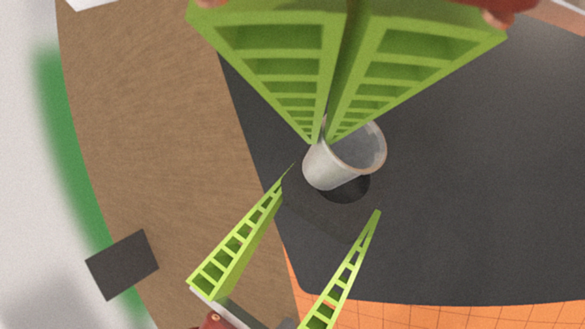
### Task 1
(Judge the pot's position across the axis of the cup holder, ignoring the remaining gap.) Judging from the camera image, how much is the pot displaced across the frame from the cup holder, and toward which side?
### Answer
11.0 mm toward the left
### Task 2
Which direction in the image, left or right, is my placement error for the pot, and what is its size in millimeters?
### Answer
Left, 11.0 mm
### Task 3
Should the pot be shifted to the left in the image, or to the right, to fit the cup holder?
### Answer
It should be shifted to the right.
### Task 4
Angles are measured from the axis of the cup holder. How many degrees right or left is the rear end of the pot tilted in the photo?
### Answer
22.4° right.
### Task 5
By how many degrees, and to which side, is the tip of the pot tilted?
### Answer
22.4° to the left
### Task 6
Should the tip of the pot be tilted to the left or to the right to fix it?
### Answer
The tip should be tilted to the right.
